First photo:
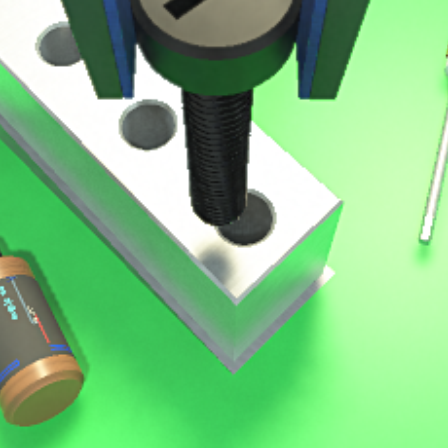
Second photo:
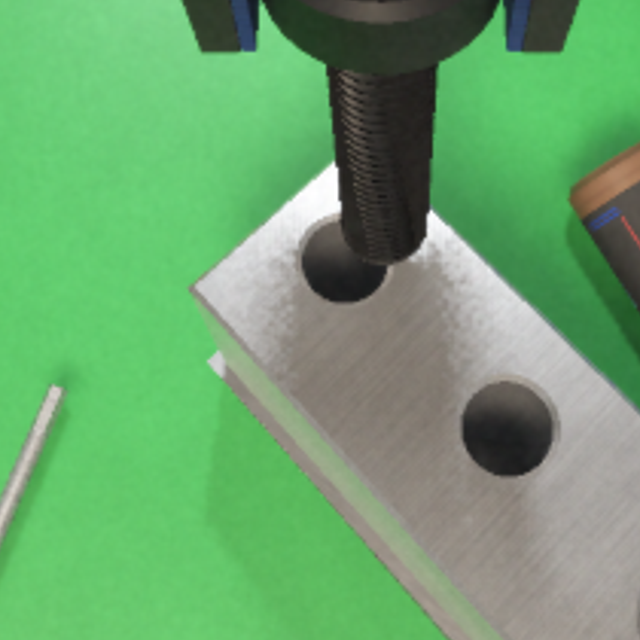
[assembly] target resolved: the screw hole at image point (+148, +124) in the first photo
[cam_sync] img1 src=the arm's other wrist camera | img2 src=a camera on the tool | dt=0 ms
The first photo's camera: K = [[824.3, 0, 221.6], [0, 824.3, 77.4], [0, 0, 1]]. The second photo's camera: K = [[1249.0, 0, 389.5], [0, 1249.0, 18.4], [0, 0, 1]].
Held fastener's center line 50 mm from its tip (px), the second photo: (382, 100)
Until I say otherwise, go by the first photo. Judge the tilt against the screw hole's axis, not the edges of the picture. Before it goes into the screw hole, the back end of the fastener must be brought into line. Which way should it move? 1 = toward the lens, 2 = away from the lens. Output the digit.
2
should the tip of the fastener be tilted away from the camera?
no
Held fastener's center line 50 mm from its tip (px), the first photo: (217, 116)
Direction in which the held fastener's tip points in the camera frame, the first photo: [0.00, 0.51, 0.86]
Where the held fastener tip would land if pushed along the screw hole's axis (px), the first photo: (218, 222)
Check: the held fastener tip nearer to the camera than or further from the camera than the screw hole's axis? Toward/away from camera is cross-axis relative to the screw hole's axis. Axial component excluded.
Nearer
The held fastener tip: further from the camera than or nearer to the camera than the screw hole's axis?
Nearer
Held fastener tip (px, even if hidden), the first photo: (218, 200)
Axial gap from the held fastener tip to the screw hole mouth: 14.7 mm
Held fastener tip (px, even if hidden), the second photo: (384, 225)
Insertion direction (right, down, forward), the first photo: [0.00, 0.54, 0.84]
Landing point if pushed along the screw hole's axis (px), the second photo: (384, 250)
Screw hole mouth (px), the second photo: (507, 427)
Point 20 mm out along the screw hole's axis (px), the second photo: (517, 404)
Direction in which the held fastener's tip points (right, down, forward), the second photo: [0.00, 0.51, 0.86]
